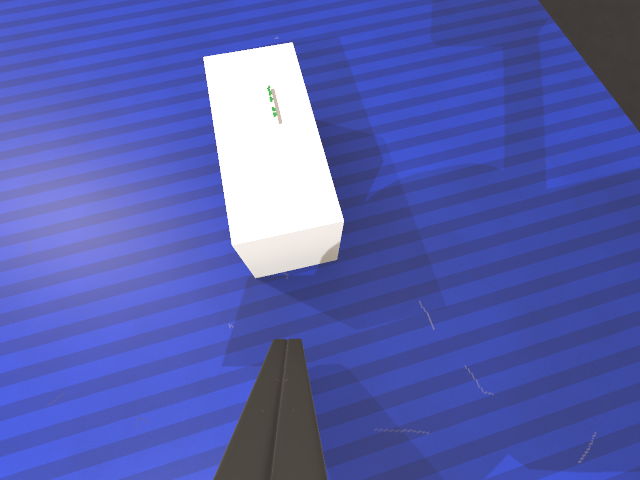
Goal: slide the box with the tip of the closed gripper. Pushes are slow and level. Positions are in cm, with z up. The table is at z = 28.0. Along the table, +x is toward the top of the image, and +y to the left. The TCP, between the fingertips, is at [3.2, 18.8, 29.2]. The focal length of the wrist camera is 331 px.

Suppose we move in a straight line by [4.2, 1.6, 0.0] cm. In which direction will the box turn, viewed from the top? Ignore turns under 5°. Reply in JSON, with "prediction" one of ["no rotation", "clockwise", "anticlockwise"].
{"prediction": "clockwise"}

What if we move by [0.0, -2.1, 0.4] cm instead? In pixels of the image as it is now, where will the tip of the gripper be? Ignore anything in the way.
[343, 349]

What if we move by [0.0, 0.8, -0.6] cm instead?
[270, 351]

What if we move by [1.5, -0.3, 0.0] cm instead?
[298, 309]

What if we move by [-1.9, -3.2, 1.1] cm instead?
[379, 408]
